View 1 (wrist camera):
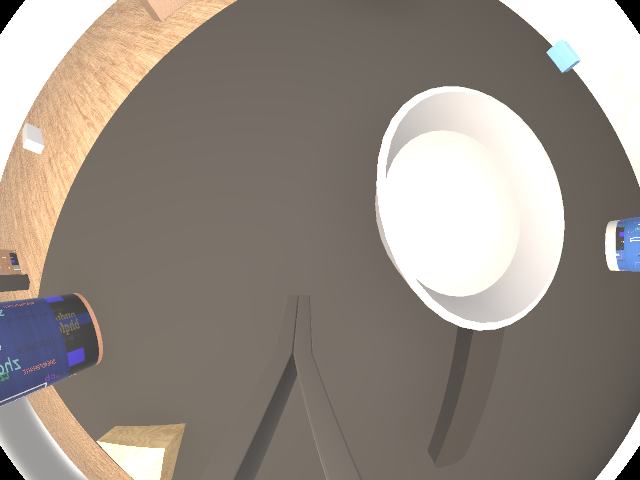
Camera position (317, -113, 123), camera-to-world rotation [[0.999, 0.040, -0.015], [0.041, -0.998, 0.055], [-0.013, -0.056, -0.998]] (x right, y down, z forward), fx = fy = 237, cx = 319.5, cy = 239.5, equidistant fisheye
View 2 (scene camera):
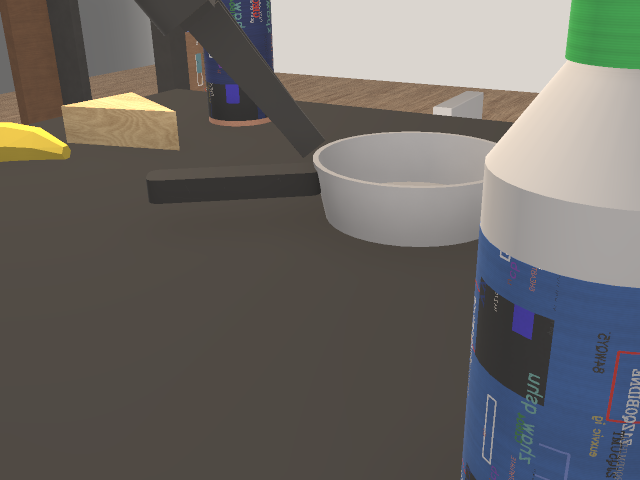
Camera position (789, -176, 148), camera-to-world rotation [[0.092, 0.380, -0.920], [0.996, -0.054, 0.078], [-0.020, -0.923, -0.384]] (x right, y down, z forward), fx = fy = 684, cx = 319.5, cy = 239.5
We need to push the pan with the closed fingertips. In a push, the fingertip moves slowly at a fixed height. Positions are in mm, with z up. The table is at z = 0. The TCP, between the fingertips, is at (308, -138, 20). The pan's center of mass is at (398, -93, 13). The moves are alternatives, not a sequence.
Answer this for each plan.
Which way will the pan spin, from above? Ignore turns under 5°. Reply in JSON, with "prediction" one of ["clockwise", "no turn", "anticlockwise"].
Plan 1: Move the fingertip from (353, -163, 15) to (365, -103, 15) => {"prediction": "clockwise"}
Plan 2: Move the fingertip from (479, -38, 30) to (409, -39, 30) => {"prediction": "anticlockwise"}
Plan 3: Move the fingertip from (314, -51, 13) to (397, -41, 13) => {"prediction": "clockwise"}
